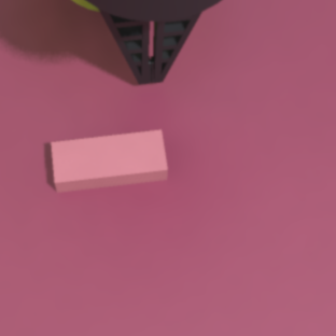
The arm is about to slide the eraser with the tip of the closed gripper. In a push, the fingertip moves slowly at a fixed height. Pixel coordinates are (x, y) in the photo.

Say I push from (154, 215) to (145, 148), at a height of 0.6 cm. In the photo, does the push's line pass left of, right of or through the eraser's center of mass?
Right of it

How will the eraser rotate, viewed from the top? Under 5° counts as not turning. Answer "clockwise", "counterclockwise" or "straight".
counterclockwise
